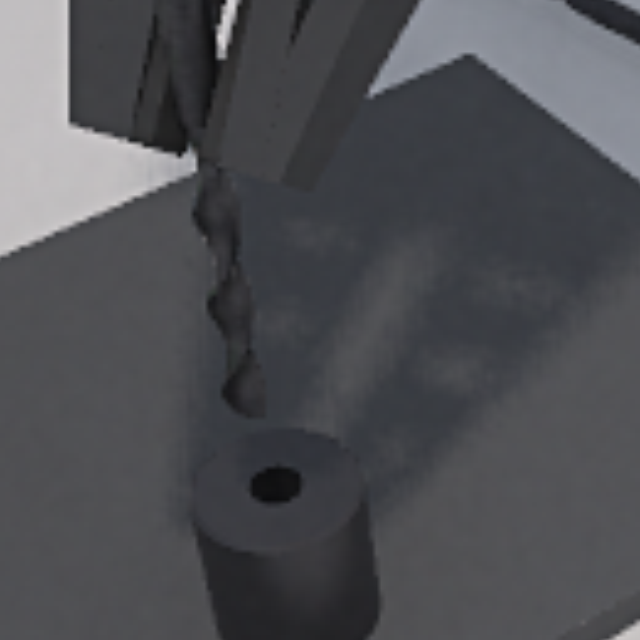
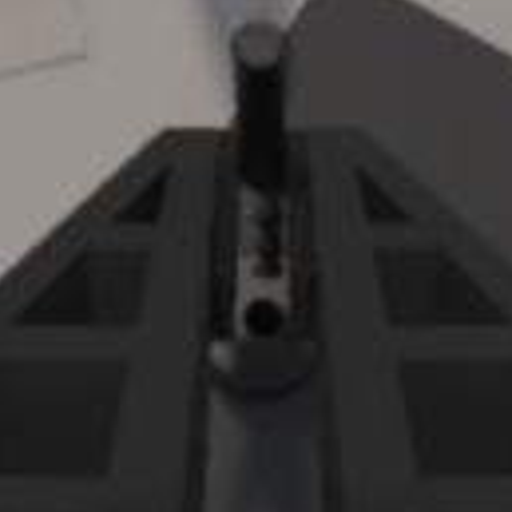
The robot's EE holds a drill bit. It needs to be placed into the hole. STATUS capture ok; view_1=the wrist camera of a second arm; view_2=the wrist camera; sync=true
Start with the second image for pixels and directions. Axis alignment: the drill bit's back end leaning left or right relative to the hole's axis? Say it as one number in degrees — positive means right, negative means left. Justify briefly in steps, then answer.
Leading end at (266, 271)
30 mm back along its center line: (262, 158)
If it were straight, that would be at (283, 170)
The difference has a component of 20.8 px left
At about 14.07 px/mm, that's 20.8 / 14.07 = 1.5 mm
Its back end leans asin(1.5 / 30) = 3° that way, so its leading end points right
Answer: -3
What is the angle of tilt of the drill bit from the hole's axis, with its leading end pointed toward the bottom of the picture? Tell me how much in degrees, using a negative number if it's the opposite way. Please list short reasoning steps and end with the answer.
Leading end at (266, 271)
30 mm back along its center line: (262, 158)
If it were straight, that would be at (283, 170)
The difference has a component of 11.6 px toward the top of the picture
At about 13.36 px/mm, that's 11.6 / 13.36 = 0.9 mm
Its back end leans asin(0.9 / 30) = 2° that way, so its leading end points toward the bottom of the picture
Answer: 2
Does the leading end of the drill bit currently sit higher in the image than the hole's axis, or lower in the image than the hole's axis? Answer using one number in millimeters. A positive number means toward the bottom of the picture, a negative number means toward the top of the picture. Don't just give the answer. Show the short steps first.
Leading end at (266, 271), hole at (263, 317)
Gap along the axis ≈ 10.2 mm
Pushed straight in, it lands at (261, 295)
Its miss has a component of 21.7 px toward the top of the picture
Scale that way ≈ 9.76 px/mm
Offset = 21.7 / 9.76 = 2.2 mm
Answer: -2.2
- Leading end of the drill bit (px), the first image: (246, 408)
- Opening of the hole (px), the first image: (276, 485)
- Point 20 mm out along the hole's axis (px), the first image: (241, 287)
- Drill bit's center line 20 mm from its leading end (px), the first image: (214, 199)
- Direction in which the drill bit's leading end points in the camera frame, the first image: [-0.04, 0.67, 0.74]
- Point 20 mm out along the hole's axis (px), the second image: (272, 269)
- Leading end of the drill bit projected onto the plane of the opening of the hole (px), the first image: (264, 504)
